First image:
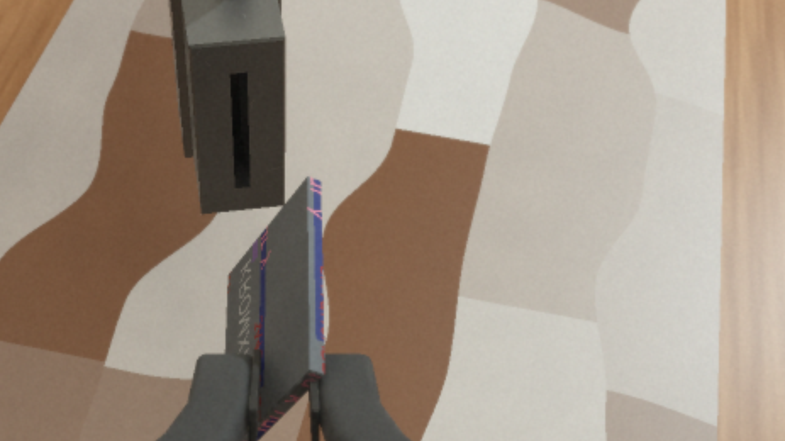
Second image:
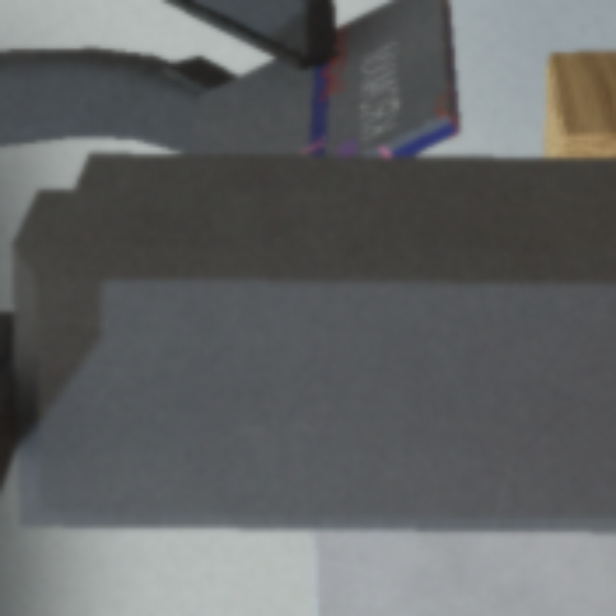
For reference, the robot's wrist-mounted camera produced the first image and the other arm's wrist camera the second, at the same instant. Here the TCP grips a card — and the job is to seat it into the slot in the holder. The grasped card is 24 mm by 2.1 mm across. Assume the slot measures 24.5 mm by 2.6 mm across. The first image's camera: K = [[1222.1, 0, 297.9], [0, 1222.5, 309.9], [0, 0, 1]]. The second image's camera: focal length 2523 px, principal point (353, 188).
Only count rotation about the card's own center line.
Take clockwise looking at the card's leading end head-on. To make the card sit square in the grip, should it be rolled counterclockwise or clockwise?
clockwise

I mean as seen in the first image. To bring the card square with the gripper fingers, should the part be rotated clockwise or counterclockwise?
counterclockwise

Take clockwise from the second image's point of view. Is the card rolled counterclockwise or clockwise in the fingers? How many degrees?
counterclockwise, 28 deg
